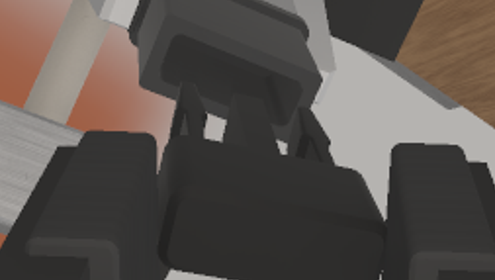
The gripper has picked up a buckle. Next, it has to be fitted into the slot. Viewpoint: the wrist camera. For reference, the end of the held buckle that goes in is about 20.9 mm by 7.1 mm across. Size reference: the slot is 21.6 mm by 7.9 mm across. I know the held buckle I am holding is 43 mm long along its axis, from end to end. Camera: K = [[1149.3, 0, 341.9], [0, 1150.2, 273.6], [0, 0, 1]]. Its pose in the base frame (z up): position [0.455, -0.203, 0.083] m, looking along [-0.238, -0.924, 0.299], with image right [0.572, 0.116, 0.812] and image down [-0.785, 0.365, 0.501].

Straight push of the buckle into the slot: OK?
No. Twist the buckle 9° clockwise, as seen from its back end. Then guide it straight in.
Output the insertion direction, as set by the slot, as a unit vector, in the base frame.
[0.06, -0.99, -0.10]
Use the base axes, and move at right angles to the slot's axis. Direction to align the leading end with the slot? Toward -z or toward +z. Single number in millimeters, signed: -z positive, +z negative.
0.1
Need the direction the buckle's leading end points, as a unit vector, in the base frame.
[0.05, -0.99, -0.10]
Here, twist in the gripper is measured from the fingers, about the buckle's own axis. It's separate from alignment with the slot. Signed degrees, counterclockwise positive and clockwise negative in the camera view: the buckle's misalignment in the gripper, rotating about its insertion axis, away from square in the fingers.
-13°
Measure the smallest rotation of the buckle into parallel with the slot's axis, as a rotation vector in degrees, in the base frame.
[0, 0, 1]
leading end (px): (241, 118)
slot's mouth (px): (232, 81)
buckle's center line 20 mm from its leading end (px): (256, 171)
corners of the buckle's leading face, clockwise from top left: (181, 80), (312, 108), (299, 155), (170, 128)
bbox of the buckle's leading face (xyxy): [170, 80, 312, 155]
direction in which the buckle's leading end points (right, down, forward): [-0.17, -0.45, 0.88]
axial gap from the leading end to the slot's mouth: 16.4 mm
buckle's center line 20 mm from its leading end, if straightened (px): (255, 172)
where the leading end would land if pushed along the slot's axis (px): (232, 82)
